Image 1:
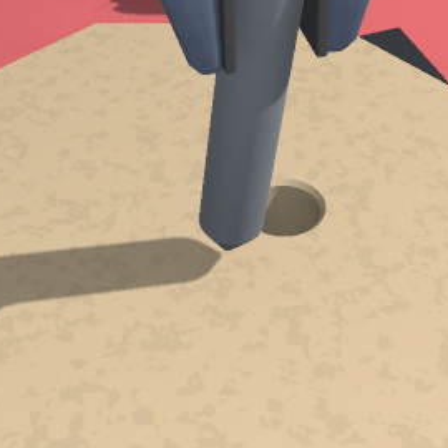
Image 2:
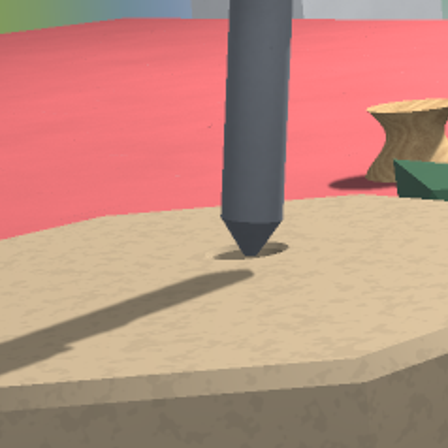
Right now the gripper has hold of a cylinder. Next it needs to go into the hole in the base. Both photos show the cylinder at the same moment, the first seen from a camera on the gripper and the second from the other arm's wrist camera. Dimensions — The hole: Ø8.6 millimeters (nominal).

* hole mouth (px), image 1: (283, 206)
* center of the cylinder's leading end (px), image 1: (227, 245)
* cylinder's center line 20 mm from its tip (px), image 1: (247, 111)
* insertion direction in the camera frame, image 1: [0.00, 0.79, 0.61]
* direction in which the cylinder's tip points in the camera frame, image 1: [-0.12, 0.74, 0.66]
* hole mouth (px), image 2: (246, 250)
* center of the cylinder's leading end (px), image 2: (250, 255)
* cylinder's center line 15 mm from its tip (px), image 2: (256, 120)
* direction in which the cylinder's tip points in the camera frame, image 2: [-0.05, 0.99, 0.11]
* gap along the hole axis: 1.4 mm
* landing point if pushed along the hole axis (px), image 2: (251, 267)
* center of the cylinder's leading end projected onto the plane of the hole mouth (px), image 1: (227, 254)
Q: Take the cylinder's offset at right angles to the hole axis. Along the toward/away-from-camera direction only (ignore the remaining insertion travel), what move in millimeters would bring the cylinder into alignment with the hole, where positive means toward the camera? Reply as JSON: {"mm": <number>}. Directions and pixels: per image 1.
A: {"mm": -7.6}
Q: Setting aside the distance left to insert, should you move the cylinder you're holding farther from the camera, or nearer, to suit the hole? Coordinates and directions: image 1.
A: Farther
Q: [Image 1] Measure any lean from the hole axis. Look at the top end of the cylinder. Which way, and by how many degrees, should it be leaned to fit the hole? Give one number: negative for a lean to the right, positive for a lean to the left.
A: +7.0°
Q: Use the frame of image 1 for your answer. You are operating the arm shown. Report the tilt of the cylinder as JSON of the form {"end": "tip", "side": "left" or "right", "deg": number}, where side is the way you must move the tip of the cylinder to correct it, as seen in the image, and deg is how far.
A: {"end": "tip", "side": "right", "deg": 7.0}
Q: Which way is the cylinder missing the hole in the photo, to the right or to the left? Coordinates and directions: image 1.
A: It's missing it to the left.
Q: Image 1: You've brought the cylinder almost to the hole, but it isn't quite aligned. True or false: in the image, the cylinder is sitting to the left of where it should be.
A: True
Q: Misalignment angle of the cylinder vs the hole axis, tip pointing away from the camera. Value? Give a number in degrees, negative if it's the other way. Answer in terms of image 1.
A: 4.3
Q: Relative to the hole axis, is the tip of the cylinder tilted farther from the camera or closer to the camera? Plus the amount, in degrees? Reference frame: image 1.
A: 4.3° farther
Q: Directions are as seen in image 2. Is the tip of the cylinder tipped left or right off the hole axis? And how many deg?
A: 8.1° left
